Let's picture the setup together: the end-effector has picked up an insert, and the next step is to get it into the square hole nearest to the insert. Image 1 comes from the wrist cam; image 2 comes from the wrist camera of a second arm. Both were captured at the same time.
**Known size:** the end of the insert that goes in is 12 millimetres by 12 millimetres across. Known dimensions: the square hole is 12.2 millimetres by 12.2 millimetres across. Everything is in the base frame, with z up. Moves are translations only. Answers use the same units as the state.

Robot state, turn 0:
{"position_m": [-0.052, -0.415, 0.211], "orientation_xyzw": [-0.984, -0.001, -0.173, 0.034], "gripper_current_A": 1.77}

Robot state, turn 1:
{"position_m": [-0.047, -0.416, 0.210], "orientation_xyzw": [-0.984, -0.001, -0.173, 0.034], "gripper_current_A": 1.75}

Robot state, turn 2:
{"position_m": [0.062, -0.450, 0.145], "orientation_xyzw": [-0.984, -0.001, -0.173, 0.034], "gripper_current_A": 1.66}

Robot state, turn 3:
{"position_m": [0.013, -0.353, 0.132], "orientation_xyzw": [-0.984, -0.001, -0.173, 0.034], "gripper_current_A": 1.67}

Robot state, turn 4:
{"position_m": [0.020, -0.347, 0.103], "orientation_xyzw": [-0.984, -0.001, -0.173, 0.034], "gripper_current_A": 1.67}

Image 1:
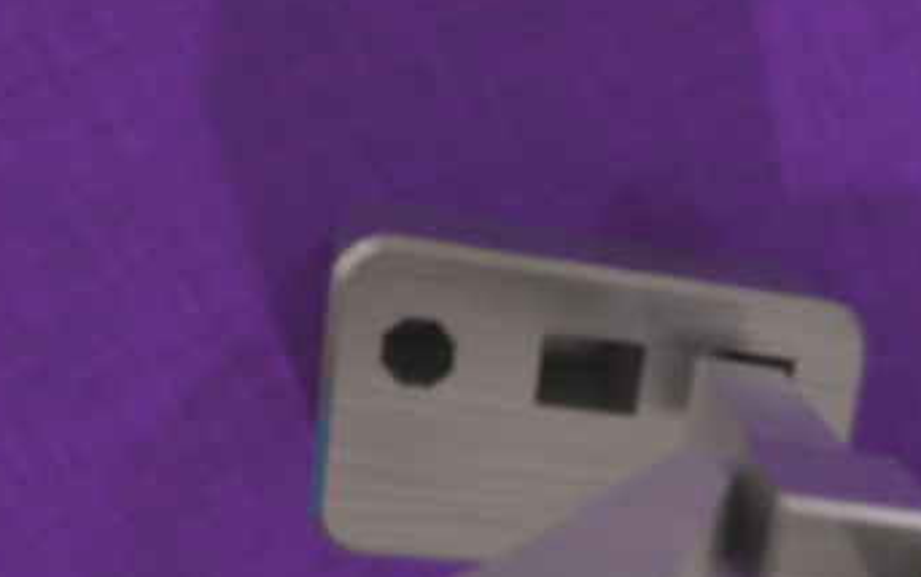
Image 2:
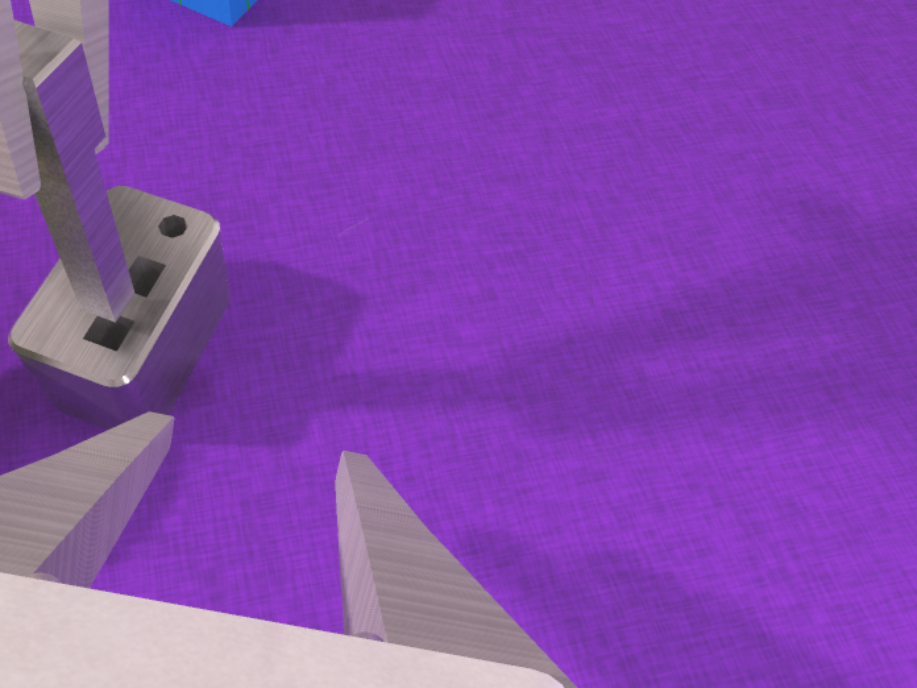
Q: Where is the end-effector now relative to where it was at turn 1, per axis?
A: [0.067, 0.069, -0.107]
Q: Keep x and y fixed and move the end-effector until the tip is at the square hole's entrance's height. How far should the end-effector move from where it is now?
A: [0.000, 0.000, -0.009]
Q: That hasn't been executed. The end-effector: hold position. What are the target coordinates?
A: [0.020, -0.347, 0.103]
